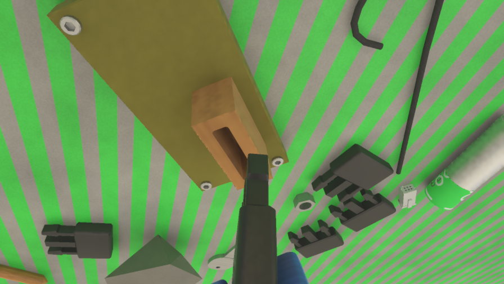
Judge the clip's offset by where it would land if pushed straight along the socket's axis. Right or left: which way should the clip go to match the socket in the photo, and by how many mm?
Left, 4.9 mm
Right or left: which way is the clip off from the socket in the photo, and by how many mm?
Right, 4.9 mm
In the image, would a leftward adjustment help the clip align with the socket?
Yes
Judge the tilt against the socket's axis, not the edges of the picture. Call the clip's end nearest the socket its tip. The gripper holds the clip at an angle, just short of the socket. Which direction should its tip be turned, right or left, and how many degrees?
Left, 9 degrees
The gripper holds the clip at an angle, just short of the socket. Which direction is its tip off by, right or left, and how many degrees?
Right, 9 degrees
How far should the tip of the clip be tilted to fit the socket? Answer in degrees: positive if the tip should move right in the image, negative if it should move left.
-9°
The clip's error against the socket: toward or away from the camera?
Toward
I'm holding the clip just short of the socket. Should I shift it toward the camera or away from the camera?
I should shift it away from the camera.
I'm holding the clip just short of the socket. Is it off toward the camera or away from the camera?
It's off toward the camera.
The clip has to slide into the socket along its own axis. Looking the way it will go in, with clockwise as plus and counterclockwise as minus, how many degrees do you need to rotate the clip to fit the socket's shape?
-26°
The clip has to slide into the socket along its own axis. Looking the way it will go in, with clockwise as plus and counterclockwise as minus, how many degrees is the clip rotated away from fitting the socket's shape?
+26°
